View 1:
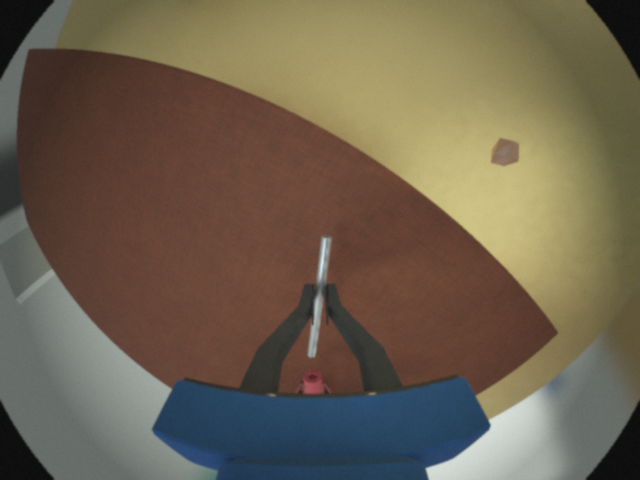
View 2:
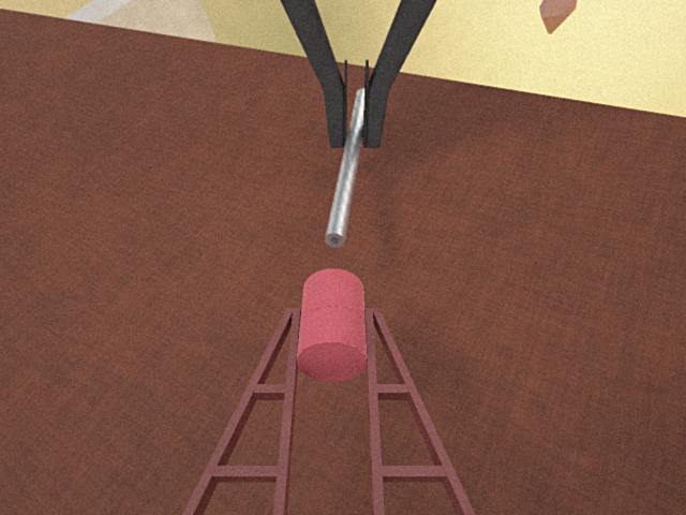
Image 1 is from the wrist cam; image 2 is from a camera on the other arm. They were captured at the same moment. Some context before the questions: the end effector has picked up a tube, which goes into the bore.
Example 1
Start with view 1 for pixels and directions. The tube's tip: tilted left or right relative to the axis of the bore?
left
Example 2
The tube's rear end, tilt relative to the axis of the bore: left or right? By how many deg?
right, 7°
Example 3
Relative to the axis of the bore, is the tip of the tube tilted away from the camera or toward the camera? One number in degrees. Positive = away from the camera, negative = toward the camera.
+5
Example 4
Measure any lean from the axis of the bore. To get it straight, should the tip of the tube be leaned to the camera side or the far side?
Lean it 5° to the camera side.
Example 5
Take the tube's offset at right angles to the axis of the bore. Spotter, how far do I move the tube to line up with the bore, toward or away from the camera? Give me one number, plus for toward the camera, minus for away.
+3.6 mm
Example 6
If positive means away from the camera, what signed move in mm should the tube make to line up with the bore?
-3.6 mm
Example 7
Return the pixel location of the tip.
(311, 354)
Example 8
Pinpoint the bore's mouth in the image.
(312, 376)
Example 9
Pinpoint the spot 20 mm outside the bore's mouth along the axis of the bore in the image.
(311, 362)
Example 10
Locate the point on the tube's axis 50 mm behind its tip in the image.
(317, 311)
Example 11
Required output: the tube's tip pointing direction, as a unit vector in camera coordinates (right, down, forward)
[-0.11, 0.94, 0.32]
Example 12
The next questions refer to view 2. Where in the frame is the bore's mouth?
(333, 290)
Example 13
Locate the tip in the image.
(334, 240)
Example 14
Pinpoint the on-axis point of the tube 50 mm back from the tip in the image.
(350, 158)
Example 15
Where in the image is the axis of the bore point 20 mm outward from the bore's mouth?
(334, 244)
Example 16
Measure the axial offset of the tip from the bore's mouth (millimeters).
26.3 mm
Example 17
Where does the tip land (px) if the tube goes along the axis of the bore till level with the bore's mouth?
(333, 298)
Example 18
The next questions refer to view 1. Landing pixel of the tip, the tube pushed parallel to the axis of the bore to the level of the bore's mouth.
(312, 373)
